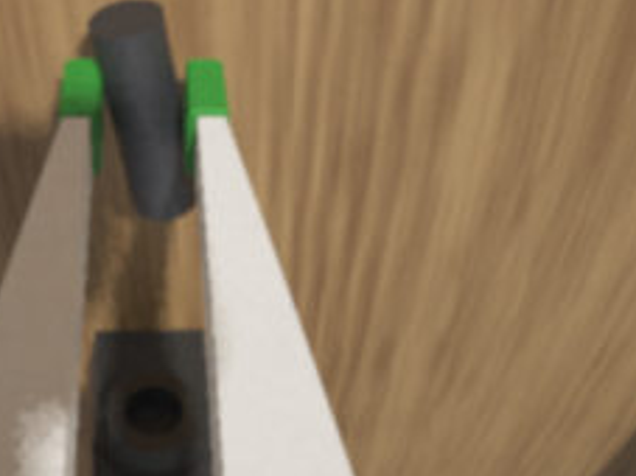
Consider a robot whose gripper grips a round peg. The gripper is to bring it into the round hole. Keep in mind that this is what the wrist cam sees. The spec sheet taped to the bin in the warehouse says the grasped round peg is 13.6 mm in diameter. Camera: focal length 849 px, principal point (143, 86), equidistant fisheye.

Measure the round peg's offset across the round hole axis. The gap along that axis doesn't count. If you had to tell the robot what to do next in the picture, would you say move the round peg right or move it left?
I'd say move it left.

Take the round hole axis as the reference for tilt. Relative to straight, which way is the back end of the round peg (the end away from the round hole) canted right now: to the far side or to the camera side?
Far side

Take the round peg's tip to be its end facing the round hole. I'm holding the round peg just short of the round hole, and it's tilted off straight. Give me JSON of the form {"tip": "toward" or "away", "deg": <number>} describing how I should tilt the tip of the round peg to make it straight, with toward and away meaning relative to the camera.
{"tip": "away", "deg": 3}

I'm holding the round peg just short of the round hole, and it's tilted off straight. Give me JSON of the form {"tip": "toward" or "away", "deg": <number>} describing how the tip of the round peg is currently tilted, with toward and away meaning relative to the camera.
{"tip": "toward", "deg": 3}

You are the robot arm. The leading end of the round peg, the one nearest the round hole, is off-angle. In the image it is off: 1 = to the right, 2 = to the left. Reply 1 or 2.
1

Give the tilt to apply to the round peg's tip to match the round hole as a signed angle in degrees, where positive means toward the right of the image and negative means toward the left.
-11°

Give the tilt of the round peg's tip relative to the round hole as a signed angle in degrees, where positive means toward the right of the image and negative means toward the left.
+11°

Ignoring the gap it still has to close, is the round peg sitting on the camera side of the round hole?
No
